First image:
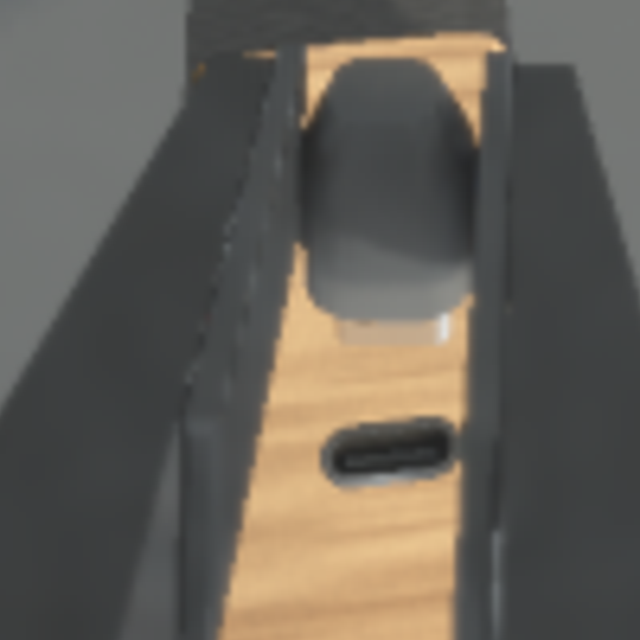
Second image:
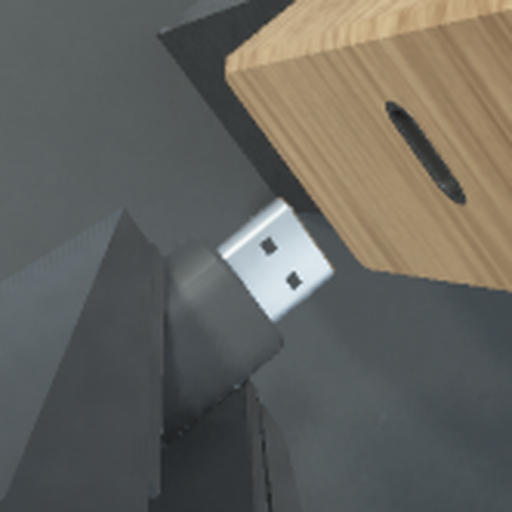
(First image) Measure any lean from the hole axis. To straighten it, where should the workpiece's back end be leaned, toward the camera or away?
It should be leaned toward the camera.
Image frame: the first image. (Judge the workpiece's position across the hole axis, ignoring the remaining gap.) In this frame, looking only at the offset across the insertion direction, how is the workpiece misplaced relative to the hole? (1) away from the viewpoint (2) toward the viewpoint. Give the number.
1
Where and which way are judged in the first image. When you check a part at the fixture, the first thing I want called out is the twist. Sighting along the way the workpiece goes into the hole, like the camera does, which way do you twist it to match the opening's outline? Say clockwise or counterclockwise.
counterclockwise
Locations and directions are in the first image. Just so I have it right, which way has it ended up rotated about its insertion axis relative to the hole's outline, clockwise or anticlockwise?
Clockwise
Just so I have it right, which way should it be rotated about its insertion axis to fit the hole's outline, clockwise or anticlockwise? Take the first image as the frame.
Anticlockwise
